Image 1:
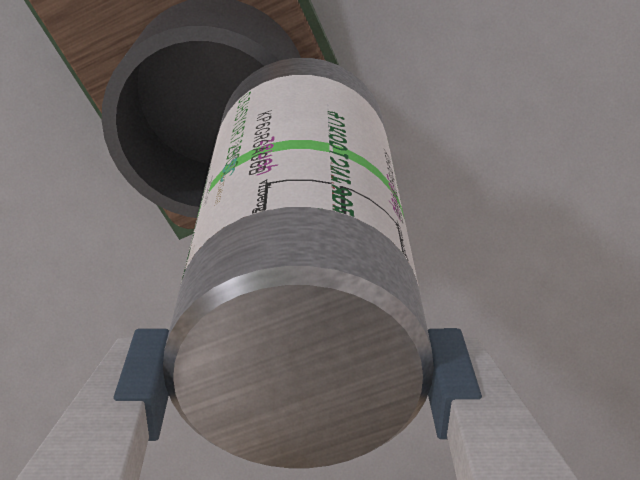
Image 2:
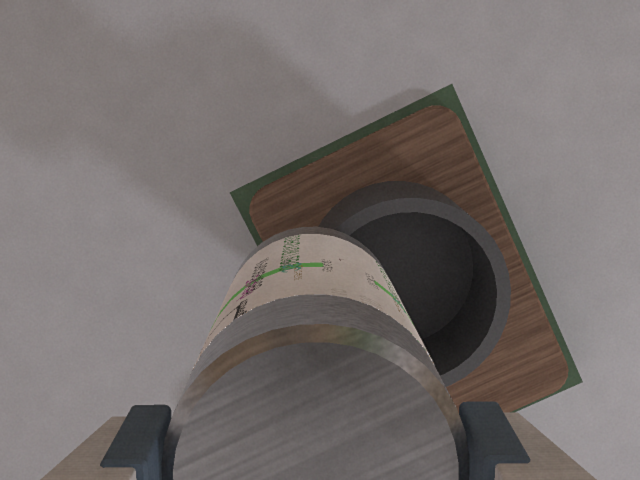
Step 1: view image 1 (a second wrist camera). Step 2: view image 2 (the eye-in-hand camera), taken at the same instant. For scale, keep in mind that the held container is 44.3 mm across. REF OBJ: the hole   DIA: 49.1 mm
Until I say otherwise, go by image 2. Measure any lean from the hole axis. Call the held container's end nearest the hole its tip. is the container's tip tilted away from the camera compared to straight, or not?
yes

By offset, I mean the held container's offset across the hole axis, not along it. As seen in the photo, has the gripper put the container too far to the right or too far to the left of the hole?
It has put it too far to the left.

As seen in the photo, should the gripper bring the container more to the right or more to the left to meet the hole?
It should bring it more to the right.
